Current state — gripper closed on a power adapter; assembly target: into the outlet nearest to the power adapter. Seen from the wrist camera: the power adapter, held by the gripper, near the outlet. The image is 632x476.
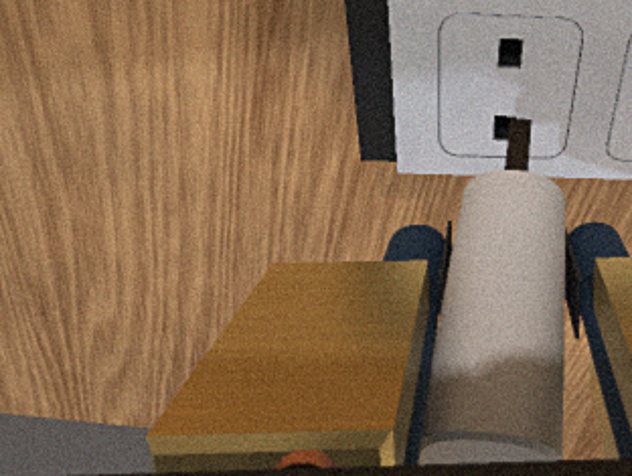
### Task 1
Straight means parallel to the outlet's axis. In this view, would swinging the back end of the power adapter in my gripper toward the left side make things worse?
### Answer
Yes

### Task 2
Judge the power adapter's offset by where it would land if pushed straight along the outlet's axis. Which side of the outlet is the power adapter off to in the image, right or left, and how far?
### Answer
Right, 1.6 mm

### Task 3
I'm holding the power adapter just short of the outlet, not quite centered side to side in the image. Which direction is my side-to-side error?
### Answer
Rightward.

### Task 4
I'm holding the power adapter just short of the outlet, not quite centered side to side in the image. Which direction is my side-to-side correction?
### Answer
Leftward.

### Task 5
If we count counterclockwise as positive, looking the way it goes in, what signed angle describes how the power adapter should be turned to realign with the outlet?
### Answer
-3°

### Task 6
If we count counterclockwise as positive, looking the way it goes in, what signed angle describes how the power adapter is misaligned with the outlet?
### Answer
3°

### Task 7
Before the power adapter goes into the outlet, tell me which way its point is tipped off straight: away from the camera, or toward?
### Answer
Toward

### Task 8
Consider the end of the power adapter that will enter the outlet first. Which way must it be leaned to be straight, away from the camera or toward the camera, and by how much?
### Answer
Away from the camera, 5°
